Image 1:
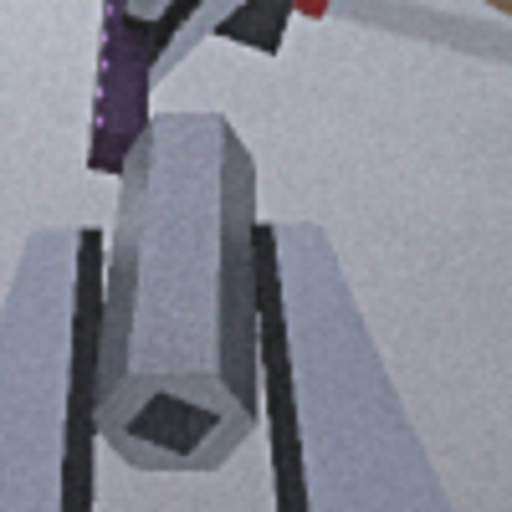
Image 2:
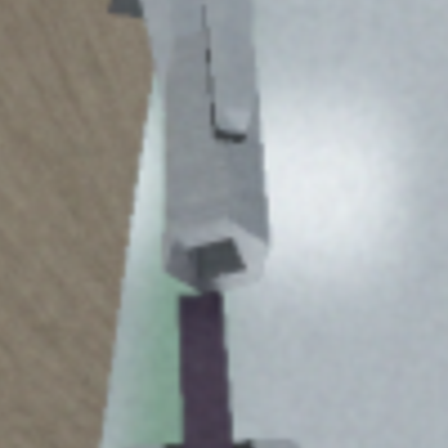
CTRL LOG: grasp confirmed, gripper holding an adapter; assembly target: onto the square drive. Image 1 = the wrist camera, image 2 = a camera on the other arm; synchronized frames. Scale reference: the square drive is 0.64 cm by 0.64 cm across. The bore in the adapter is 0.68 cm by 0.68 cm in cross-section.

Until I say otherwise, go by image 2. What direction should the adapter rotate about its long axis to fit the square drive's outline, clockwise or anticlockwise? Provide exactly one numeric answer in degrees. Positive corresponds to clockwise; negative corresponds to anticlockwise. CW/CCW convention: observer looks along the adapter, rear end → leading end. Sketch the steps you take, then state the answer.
Across its leading end, its midline runs from [165, 272] to [268, 246]
Matched to the square drive, that would run from [161, 261] to [270, 257]
So it's rolled about 17° clockwise
=> -17

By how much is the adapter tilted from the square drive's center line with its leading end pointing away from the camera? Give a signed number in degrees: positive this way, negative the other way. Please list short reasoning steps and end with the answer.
Leading end at [216, 259]
20 mm back along its center line: [213, 161]
If it were straight, that would be at [209, 156]
The difference has a component of 5.1 px further from the camera
At about 4.87 px/mm, that's 5.1 / 4.87 = 1.0 mm
Its rear end leans asin(1.0 / 20) = 3° that way, so its leading end points nearer to the camera
=> -3

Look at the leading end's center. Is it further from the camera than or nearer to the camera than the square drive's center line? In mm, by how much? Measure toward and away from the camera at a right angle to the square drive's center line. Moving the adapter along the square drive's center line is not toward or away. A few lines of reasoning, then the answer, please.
Image 2: leading end at [216, 259], square drive at [201, 307]
Image 1: leading end at [189, 158], square drive at [116, 154]
Let g be the gap along the axis, d the offset away from image 2's camera, and s the offset to the right in image 2
s ≈ 2.4 mm
In image 2 it looks 6.3 mm out along the axis: 0.79 g - 0.62 d + 0.01 s = 6.3
In image 1 it looks 8.6 mm across the axis (right is positive): -0.99 d + 0.15 s = 8.6
Solving: g = 1.4 mm, d = -8.3 mm
=> 8.3 mm nearer

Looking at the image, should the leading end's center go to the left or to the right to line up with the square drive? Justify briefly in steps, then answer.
Leading end at [216, 259], square drive at [201, 307]
Gap along the axis ≈ 1.4 mm
Pushed straight on, it lands at [216, 267]
Its miss has a component of 17.9 px to the right
Scale that way ≈ 7.41 px/mm
Offset = 17.9 / 7.41 = 2.4 mm
=> left
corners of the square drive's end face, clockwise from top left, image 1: [96, 128], [148, 138], [137, 178], [85, 168]
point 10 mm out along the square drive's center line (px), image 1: [113, 205]
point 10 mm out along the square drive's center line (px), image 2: [198, 253]
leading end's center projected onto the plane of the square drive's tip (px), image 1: [189, 151]
